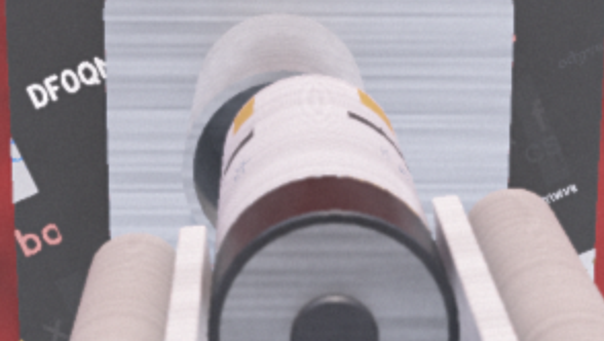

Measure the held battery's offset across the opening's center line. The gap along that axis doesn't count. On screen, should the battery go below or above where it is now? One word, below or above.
below
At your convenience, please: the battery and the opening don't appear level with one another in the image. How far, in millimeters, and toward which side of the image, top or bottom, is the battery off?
Toward the top, 2.1 mm
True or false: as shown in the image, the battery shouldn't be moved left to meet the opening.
False
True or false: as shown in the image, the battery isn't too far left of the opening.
True
